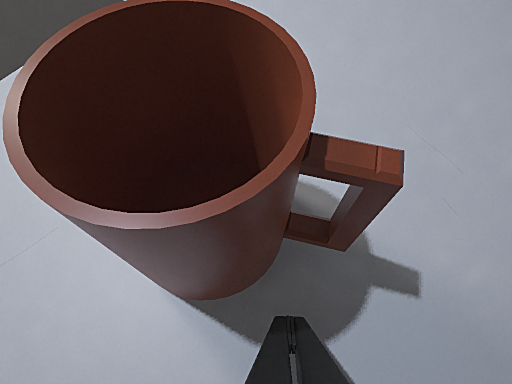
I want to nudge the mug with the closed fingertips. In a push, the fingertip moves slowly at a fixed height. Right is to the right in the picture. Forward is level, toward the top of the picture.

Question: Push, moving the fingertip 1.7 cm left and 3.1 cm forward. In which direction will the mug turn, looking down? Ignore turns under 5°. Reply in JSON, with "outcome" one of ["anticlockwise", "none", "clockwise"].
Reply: {"outcome": "none"}

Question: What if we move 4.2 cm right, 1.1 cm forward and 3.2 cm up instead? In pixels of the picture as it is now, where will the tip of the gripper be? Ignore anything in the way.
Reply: [418, 276]

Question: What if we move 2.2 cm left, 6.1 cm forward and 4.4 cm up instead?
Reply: [234, 137]
